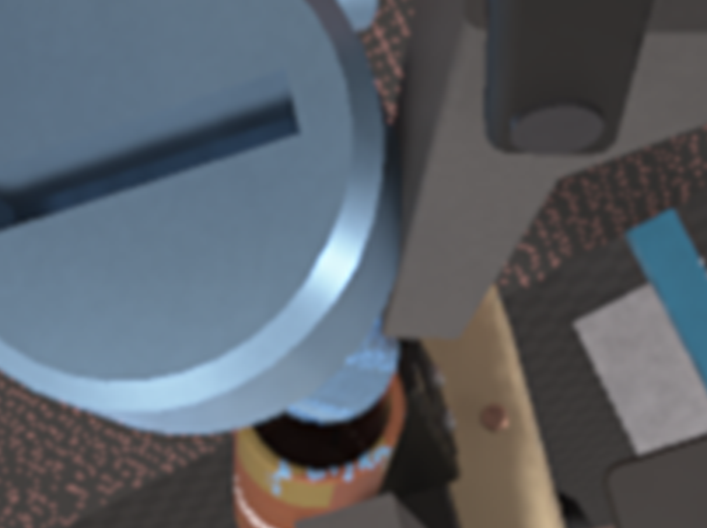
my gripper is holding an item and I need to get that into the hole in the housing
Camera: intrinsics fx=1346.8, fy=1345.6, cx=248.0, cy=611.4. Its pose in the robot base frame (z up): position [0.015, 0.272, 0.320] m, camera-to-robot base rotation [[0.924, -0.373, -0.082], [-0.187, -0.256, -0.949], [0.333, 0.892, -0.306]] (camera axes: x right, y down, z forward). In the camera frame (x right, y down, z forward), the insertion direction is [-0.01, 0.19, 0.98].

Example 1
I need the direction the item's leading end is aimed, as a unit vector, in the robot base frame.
[0.14, -0.96, -0.24]

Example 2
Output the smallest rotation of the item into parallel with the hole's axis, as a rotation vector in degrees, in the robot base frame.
[-7, 3, -17]

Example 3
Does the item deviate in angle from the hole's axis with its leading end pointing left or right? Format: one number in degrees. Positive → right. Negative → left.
11.1

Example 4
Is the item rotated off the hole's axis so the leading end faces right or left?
right

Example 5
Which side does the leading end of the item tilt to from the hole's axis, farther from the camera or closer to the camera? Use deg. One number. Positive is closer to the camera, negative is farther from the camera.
-14.6

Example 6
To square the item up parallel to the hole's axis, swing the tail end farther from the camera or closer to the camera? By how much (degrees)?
farther, 14.6 degrees

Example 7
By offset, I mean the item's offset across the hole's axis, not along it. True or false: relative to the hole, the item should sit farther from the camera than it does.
False

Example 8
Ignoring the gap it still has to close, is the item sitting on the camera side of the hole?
No

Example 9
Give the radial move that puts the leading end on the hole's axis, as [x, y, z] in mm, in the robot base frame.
[-1.2, 0.0, 1.6]

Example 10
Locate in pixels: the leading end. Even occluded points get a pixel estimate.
(329, 353)

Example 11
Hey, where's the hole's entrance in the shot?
(319, 401)

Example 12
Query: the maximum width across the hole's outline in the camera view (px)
146 px

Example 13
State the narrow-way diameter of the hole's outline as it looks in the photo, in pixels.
137 px

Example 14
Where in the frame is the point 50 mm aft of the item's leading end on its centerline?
(221, 247)

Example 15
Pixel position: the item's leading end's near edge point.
(321, 417)

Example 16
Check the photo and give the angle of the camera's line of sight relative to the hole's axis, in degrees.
20.2 degrees

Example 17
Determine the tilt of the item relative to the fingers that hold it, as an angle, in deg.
18.2 degrees

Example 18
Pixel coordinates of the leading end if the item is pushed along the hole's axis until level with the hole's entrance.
(323, 386)
